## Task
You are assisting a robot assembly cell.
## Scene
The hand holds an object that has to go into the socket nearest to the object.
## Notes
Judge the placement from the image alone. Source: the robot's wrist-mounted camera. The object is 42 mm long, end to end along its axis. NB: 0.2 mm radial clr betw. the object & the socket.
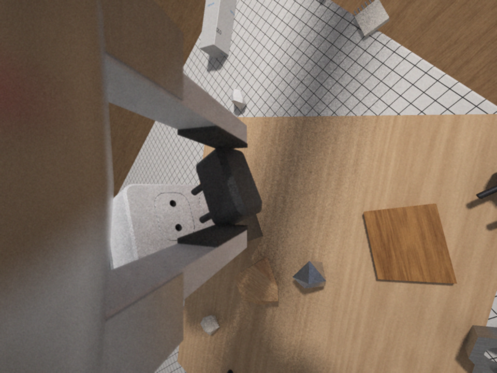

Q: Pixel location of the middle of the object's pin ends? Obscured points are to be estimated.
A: (197, 206)
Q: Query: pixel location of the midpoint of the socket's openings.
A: (175, 215)
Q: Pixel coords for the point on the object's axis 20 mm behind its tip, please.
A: (217, 193)
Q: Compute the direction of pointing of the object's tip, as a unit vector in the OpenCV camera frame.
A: [-0.72, 0.43, 0.55]
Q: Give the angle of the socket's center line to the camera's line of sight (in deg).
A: 36
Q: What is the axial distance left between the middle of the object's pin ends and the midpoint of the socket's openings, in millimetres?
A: 33
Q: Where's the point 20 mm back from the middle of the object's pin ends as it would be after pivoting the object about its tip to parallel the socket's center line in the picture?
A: (217, 194)
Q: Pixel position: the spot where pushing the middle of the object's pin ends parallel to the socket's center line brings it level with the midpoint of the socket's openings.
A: (170, 221)
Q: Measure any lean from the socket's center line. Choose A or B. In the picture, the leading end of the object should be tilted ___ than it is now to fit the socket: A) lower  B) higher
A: B
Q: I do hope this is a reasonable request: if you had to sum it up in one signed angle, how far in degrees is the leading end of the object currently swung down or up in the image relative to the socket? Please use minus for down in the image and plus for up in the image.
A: -2°
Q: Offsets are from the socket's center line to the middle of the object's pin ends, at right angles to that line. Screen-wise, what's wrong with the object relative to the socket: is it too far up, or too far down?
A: It's too far down on the screen.
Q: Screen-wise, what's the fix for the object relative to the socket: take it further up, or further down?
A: Take it further up on the screen.
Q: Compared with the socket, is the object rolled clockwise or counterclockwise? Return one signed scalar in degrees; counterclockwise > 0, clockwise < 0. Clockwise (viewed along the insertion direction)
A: 0
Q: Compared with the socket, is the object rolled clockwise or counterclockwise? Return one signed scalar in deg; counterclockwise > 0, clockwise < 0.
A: 0
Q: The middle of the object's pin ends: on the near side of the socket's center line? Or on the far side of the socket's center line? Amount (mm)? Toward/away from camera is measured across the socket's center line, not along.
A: 6 mm to the near side
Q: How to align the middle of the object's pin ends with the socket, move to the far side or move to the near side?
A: far side
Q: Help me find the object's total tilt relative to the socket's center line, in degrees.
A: 2
